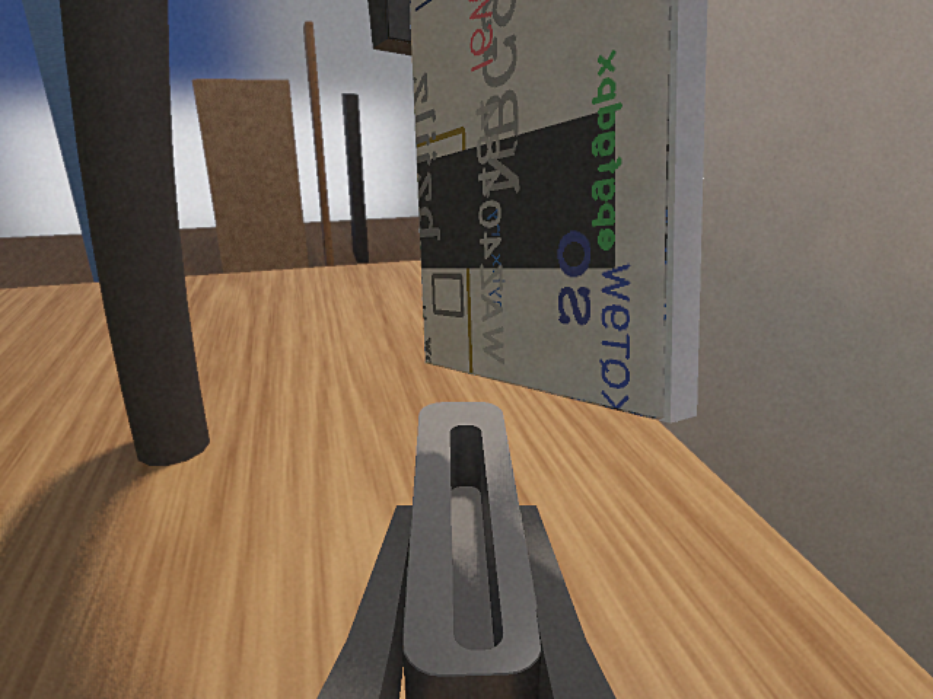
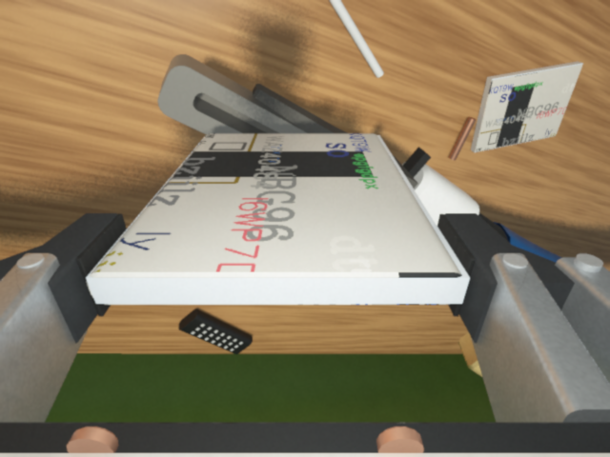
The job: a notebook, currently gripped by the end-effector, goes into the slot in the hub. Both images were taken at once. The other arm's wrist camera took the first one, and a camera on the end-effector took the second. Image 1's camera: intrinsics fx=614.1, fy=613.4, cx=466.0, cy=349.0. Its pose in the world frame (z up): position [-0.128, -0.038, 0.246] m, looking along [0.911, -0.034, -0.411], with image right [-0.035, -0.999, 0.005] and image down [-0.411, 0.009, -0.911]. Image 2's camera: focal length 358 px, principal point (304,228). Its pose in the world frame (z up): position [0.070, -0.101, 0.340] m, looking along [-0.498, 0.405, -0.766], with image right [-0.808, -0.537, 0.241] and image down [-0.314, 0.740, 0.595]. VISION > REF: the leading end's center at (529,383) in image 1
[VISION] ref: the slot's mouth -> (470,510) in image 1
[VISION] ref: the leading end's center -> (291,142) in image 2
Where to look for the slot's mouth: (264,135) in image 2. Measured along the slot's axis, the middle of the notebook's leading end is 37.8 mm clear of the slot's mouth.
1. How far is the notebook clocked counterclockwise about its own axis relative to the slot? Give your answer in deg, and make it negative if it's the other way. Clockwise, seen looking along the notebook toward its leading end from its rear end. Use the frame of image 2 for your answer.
33
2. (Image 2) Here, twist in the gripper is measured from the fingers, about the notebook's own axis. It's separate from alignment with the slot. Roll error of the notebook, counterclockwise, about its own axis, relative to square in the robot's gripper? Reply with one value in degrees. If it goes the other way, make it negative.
0
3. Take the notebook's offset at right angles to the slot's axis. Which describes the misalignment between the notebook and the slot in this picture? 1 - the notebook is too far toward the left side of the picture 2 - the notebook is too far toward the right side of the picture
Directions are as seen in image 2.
2
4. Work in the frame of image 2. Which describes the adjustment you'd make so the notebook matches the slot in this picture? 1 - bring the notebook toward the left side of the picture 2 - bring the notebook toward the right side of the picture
1
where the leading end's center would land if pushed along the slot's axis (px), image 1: (522,511)
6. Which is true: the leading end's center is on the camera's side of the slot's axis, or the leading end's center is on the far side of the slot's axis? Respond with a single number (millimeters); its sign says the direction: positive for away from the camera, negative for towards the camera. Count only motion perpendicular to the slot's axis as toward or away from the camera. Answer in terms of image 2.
-7.2
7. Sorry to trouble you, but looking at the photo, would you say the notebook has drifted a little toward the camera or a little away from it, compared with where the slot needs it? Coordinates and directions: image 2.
toward
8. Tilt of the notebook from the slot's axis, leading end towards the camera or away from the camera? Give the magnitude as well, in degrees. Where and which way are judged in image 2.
away, 11 deg
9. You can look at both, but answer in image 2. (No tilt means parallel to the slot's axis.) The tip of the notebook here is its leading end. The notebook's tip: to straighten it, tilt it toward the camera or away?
Toward, by 11°.
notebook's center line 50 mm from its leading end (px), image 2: (287,183)
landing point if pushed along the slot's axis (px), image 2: (278,116)
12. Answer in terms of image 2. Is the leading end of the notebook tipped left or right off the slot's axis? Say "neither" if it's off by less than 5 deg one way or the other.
right
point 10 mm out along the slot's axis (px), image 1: (470,478)
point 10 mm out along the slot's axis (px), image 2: (267,141)
